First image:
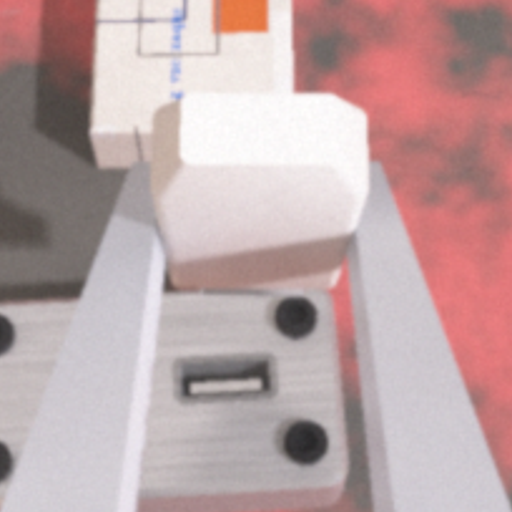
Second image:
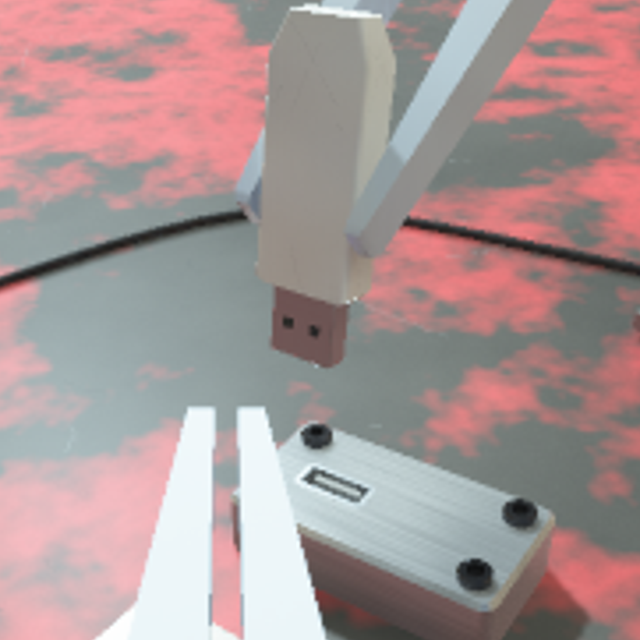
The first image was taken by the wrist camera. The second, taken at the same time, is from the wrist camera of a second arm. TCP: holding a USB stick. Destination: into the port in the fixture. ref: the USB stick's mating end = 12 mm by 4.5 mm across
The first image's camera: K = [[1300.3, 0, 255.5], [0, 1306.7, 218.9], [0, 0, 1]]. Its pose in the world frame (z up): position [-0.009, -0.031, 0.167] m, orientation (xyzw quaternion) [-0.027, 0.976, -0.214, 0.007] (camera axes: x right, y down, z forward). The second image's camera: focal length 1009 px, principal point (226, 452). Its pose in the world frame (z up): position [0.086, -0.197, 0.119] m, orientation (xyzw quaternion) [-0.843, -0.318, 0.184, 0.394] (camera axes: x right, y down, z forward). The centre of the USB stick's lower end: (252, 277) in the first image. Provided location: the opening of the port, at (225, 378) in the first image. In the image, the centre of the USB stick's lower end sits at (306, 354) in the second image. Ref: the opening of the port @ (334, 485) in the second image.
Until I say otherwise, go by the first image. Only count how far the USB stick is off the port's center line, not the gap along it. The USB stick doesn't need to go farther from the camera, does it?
No, it doesn't.
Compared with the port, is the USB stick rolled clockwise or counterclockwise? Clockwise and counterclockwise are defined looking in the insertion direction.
clockwise
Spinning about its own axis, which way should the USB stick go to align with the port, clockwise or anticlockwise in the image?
It should go anticlockwise.
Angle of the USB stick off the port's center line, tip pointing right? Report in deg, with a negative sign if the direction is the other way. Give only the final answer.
0
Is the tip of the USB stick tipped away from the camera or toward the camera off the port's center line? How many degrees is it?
10° away
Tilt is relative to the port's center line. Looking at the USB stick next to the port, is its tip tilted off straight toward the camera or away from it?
Its tip is tilted off away from the camera.
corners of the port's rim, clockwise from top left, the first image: (179, 364), (269, 358), (271, 392), (180, 397)
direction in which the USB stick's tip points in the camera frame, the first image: [-0.01, 0.26, 0.97]
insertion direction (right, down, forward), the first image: [0.00, 0.42, 0.91]
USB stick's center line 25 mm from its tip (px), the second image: (318, 206)
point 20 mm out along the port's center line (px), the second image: (335, 396)
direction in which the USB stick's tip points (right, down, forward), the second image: [-0.04, 0.86, 0.51]
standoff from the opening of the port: 28.6 mm
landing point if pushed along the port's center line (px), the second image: (308, 485)
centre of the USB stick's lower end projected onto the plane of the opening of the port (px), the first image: (253, 356)
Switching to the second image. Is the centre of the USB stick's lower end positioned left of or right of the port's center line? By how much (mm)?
4.9 mm left
